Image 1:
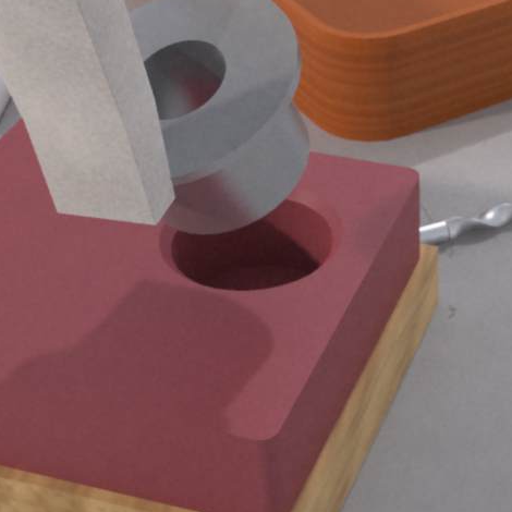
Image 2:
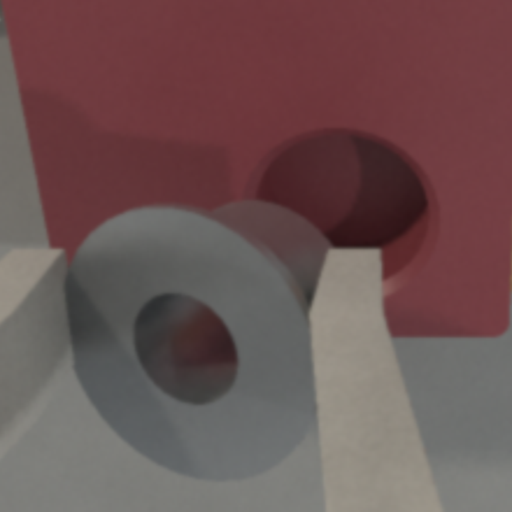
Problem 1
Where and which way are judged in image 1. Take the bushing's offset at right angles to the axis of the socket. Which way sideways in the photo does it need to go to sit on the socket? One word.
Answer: right
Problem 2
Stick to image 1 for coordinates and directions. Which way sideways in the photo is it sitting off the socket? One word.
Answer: left
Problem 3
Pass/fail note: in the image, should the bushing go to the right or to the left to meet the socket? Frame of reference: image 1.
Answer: To the right
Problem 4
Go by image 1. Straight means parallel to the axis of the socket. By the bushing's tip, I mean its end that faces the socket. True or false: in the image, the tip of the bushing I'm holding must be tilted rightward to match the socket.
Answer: False
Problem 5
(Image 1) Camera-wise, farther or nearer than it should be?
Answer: Nearer
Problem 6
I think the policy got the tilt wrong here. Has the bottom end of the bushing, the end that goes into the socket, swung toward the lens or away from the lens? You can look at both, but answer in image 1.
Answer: away
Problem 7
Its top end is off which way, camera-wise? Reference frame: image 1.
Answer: Toward the camera.
